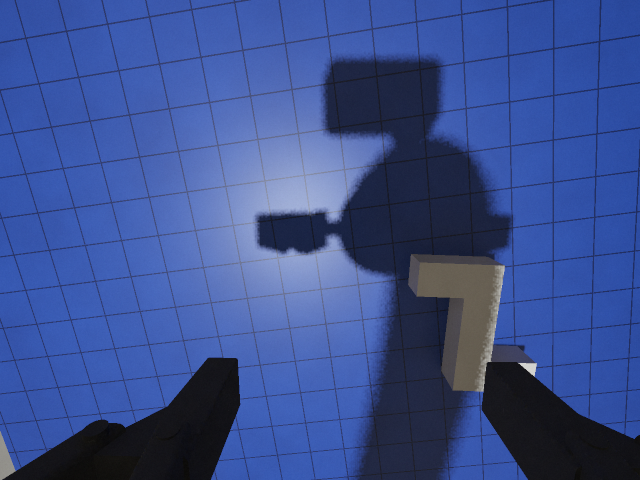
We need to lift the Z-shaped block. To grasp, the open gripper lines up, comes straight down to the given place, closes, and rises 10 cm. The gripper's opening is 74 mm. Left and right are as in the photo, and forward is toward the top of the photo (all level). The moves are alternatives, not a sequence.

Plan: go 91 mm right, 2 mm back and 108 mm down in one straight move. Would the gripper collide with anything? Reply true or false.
false

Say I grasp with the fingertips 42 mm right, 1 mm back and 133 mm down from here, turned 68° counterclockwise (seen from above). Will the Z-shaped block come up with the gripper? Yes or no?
No

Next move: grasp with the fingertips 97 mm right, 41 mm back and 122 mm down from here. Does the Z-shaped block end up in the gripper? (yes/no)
yes

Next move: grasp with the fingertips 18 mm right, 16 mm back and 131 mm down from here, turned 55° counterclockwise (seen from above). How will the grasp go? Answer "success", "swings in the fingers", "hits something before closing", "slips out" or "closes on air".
closes on air

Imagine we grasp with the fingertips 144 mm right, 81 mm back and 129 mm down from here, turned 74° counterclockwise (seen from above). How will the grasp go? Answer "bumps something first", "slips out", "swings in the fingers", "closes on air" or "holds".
slips out

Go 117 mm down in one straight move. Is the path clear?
Yes.

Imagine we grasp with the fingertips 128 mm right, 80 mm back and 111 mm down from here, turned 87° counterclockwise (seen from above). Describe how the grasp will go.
The fingers miss it, and close on air.

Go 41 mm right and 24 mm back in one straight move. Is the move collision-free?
Yes.

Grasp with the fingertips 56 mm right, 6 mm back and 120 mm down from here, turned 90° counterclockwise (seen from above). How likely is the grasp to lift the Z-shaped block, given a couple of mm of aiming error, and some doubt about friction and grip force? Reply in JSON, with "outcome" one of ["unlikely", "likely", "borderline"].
{"outcome": "borderline"}
